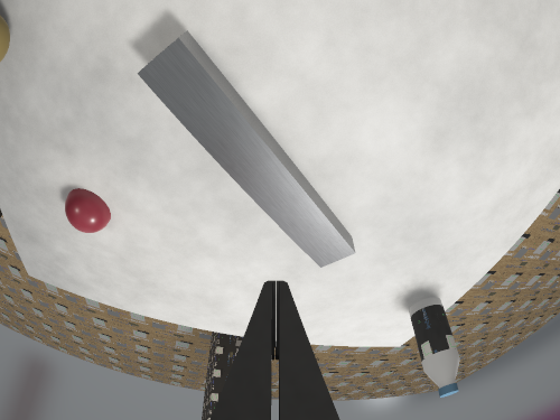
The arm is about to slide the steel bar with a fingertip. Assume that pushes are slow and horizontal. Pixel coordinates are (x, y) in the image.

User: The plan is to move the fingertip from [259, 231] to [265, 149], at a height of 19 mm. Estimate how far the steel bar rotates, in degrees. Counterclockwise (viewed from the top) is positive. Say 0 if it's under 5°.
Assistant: 0
